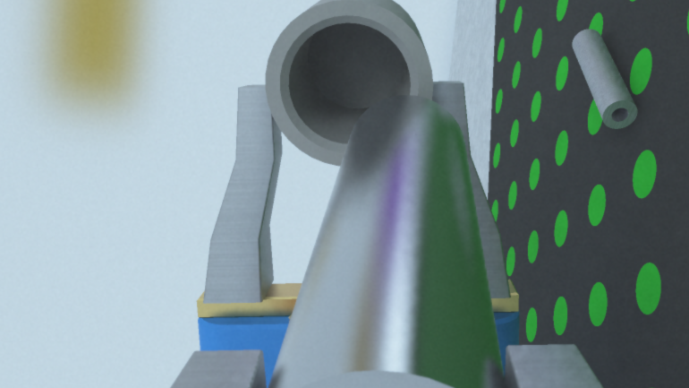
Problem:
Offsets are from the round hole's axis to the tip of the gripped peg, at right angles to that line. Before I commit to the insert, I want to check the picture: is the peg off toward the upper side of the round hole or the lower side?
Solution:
It's off toward the lower side in the picture.
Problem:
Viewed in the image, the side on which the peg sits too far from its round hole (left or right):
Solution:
Right
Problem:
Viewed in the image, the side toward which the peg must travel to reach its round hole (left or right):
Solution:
Left
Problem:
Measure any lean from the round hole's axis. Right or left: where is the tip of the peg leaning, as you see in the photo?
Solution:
right
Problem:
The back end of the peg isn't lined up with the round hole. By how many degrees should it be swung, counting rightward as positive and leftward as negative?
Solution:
+3°
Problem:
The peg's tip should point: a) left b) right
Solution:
a
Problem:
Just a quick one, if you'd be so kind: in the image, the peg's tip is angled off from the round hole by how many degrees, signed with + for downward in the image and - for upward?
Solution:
-3°
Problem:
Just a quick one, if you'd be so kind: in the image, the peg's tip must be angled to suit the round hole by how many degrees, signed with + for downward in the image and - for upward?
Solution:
+3°
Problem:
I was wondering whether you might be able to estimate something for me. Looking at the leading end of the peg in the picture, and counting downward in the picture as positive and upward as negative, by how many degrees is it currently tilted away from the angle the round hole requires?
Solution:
-3°
